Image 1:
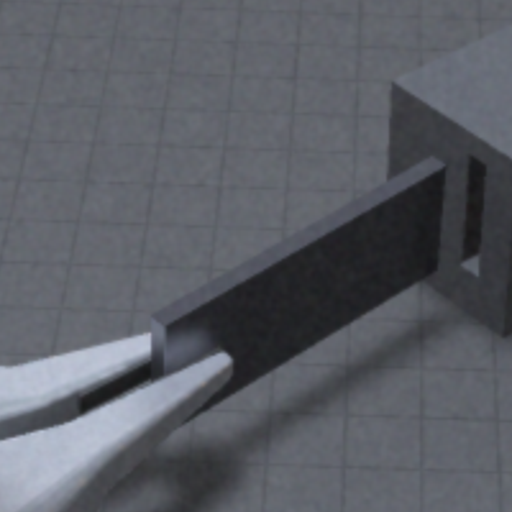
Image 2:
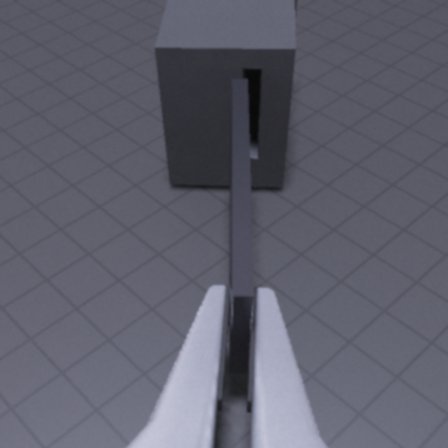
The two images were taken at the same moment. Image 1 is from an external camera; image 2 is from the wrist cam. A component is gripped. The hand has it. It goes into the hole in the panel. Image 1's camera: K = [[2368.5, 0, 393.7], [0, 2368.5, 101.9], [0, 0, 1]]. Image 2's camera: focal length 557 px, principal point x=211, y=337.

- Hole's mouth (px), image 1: x=473, y=215
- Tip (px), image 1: x=435, y=213
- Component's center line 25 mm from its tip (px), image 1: x=343, y=267
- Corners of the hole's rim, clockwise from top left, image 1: x=468, y=154, x=485, y=165, x=477, y=275, x=461, y=263
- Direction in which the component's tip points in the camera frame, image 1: [0.70, -0.38, 0.60]
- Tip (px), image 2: x=238, y=124
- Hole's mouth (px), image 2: x=250, y=116
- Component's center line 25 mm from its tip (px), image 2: x=238, y=185
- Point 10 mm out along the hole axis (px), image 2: x=249, y=137
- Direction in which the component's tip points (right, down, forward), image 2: [0.02, -0.81, 0.58]
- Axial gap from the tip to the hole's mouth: 7.2 mm
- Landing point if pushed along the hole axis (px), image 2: x=239, y=109
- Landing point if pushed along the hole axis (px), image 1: x=462, y=199
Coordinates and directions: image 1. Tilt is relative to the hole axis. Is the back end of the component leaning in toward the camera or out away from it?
toward
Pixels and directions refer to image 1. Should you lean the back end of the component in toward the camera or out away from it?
away
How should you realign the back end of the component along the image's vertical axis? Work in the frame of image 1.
Tilt it up
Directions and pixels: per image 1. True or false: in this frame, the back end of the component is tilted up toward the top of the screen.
False
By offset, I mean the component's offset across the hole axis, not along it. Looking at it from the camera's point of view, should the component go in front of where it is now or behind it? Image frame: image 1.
front
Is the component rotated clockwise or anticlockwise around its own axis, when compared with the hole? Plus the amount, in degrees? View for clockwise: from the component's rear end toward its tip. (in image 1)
Clockwise, 1 degree
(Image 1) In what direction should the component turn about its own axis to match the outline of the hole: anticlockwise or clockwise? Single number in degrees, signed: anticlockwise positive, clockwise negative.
1
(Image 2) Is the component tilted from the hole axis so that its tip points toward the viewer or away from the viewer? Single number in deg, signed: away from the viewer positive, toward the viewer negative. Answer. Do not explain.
0
